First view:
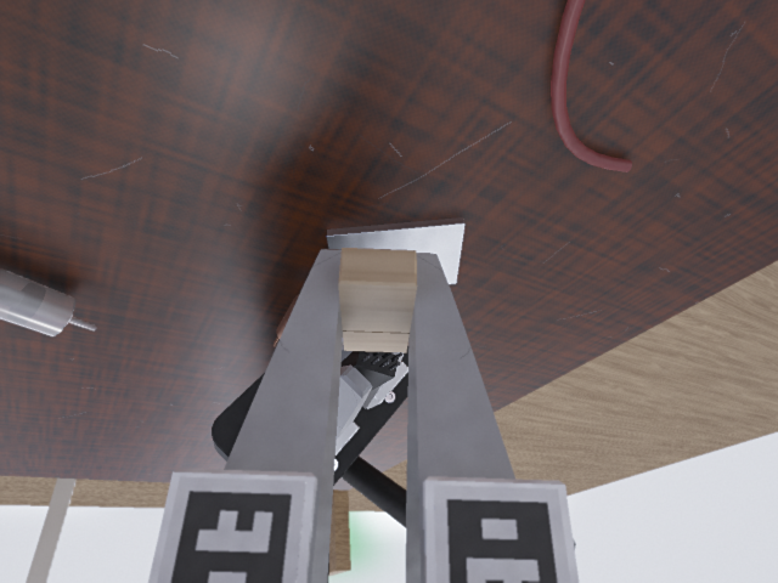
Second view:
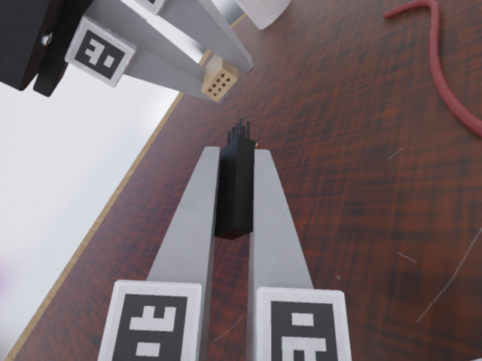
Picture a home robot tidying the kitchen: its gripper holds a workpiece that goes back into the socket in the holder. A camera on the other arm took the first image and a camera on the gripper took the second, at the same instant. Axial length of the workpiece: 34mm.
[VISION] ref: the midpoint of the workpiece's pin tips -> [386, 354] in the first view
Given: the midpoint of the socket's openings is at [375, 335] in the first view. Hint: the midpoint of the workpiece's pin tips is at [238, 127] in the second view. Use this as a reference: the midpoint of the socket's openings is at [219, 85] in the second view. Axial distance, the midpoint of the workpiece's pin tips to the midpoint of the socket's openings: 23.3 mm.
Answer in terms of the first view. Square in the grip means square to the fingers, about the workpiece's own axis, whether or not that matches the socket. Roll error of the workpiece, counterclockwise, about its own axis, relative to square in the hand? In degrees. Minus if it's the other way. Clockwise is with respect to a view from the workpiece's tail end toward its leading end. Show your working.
Across its leading end, its midline runs from [370, 349] to [401, 359]
Square in the fingers, that would run from [374, 342] to [397, 366]
So it's rolled about 28° clockwise
=> -28
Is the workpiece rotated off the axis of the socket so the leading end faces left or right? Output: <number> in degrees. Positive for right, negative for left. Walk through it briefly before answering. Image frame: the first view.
Leading end at [386, 354]
20 mm back along its center line: [364, 370]
If it were straight, that would be at [383, 384]
The difference has a component of 19.8 px left
At about 3.47 px/mm, that's 19.8 / 3.47 = 5.7 mm
Its tail end leans asin(5.7 / 20) = 17° that way, so its leading end points right
=> 17
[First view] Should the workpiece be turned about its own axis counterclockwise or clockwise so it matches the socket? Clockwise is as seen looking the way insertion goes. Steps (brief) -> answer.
Across its leading end, its midline runs from [370, 349] to [401, 359]
Matched to the socket, that would run from [370, 352] to [401, 356]
So it's rolled about 10° counterclockwise
=> Clockwise
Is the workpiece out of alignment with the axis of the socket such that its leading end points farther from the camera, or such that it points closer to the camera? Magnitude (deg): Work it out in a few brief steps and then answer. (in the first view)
Leading end at [386, 354]
20 mm back along its center line: [364, 370]
If it were straight, that would be at [383, 384]
The difference has a component of 11.4 px farther from the camera
At about 3.26 px/mm, that's 11.4 / 3.26 = 3.5 mm
Its tail end leans asin(3.5 / 20) = 10° that way, so its leading end points closer to the camera
=> Closer, 10°
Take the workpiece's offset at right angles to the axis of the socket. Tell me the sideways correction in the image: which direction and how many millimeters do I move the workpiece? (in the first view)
Left, 2.5 mm
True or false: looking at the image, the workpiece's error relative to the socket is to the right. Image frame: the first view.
True
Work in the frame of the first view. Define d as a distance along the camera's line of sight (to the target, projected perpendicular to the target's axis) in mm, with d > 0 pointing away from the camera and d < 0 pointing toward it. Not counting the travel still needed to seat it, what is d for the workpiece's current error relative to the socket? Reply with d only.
7.0
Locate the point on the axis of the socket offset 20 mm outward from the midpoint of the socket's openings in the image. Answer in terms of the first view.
[374, 374]
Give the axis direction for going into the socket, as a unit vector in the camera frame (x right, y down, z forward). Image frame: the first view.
[0.03, -0.56, -0.83]
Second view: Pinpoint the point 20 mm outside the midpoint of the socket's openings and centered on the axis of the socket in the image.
[216, 114]
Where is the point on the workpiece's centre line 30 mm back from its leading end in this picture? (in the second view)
[233, 218]
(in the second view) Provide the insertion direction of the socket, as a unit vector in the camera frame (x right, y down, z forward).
[0.00, -0.69, 0.72]
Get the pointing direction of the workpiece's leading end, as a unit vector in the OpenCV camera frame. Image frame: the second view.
[0.04, -0.89, 0.45]
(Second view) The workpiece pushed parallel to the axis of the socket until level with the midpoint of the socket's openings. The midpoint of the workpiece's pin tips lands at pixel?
[238, 91]
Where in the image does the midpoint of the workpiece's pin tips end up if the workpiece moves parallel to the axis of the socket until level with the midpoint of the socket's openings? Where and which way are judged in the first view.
[389, 306]
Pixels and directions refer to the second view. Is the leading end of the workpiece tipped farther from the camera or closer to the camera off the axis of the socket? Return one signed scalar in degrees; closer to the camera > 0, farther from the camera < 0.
20
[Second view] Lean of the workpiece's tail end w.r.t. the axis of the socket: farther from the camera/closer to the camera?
Farther
